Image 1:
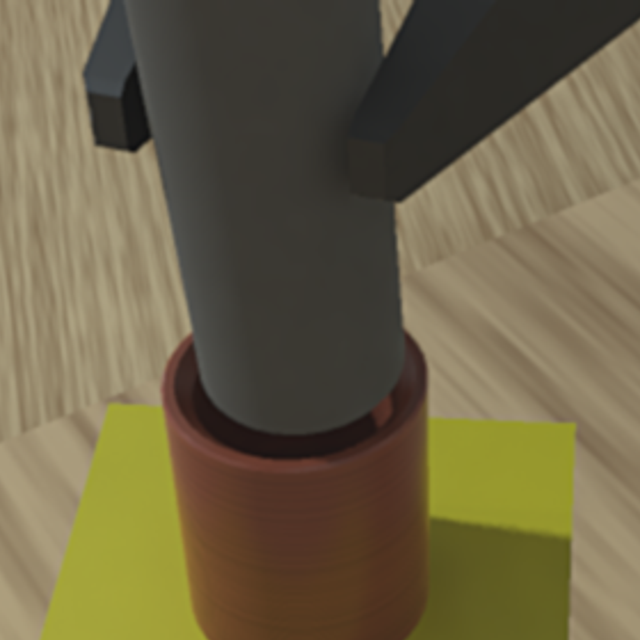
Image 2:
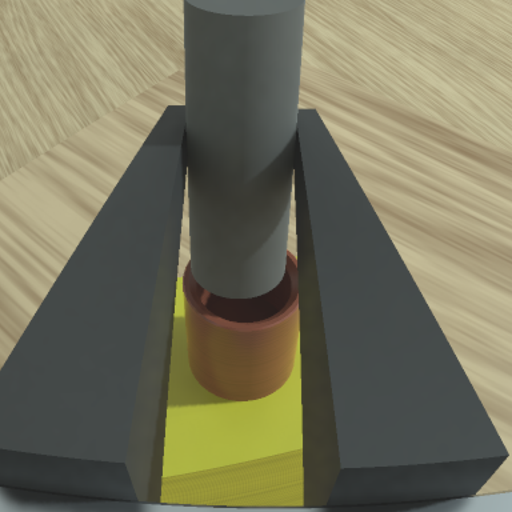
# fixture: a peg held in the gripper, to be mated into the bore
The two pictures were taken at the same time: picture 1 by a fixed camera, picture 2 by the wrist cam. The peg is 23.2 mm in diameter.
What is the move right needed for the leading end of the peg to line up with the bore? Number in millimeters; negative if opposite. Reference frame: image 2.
1.7
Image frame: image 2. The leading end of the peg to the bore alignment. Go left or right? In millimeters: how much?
1.7 mm right
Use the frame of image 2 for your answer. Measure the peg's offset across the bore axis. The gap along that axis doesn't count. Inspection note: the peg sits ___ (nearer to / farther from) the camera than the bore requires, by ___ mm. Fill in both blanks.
Farther from, 1.0 mm
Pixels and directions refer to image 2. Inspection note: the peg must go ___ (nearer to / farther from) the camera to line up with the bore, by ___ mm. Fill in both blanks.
Nearer to, 1.0 mm
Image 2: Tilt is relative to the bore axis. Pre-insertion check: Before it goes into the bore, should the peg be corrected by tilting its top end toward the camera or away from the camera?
Its top end should be tilted 7° toward the camera.
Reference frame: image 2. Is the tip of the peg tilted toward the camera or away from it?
toward
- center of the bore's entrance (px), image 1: (293,376)
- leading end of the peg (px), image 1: (302,356)
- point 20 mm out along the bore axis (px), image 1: (283,235)
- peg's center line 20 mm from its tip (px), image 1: (283,223)
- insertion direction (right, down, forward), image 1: [0.08, 0.69, 0.72]
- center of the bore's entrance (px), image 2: (244,279)
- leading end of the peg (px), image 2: (238,265)
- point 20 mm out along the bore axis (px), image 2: (246,224)
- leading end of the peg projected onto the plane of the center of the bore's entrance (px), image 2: (237,276)
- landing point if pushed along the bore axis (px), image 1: (304,385)
